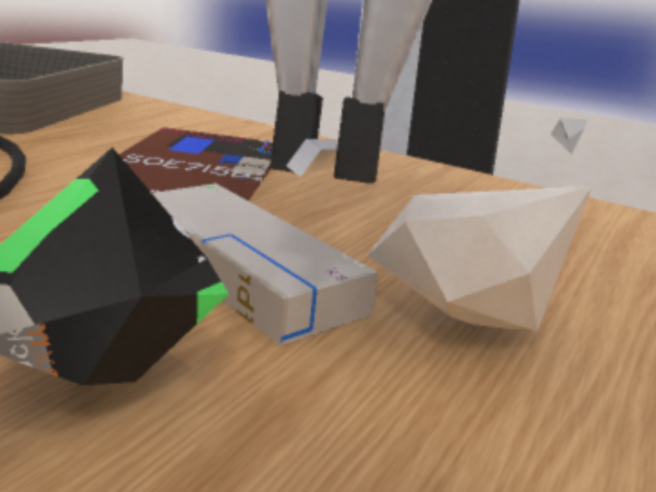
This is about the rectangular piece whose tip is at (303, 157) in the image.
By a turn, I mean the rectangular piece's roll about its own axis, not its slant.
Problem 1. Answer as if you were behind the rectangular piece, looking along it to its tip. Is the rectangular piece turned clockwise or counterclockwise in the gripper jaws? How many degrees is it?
Counterclockwise, 29 degrees

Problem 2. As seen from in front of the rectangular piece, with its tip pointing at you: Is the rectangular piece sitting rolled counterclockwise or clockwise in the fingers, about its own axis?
Clockwise

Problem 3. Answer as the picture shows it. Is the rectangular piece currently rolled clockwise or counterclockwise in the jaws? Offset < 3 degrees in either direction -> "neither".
Clockwise
